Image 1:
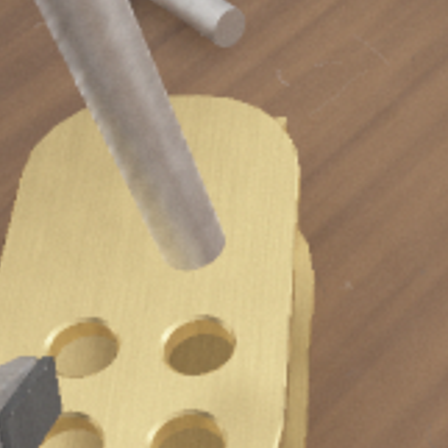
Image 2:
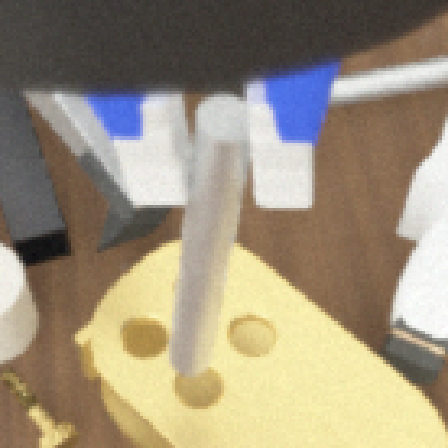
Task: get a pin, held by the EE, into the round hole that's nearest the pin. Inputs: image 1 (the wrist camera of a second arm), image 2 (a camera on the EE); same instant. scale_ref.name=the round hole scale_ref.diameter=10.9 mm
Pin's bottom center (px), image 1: (193, 245)
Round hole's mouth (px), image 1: (197, 344)
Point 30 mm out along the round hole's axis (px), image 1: (158, 210)
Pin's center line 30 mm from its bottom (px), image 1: (116, 74)
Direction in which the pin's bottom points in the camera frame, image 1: [0.13, 0.54, 0.83]
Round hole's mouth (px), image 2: (199, 385)
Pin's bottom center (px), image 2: (189, 356)
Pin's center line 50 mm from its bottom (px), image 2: (211, 215)
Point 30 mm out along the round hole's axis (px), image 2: (198, 330)
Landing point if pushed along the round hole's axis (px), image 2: (191, 395)
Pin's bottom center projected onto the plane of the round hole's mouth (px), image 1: (218, 342)
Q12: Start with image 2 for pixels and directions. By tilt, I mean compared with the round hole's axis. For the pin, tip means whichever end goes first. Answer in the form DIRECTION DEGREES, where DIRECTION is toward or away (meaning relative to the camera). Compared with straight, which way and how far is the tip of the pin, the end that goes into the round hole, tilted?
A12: toward 5
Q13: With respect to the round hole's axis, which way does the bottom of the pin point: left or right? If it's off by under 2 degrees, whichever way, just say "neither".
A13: Left
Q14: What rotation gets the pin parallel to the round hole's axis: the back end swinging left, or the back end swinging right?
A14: Left
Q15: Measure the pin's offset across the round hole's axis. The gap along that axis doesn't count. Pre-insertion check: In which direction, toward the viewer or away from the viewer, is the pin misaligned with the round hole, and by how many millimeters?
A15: Toward the viewer, 2.6 mm
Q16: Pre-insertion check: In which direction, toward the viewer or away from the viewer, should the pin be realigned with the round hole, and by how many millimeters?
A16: Away from the viewer, 2.6 mm
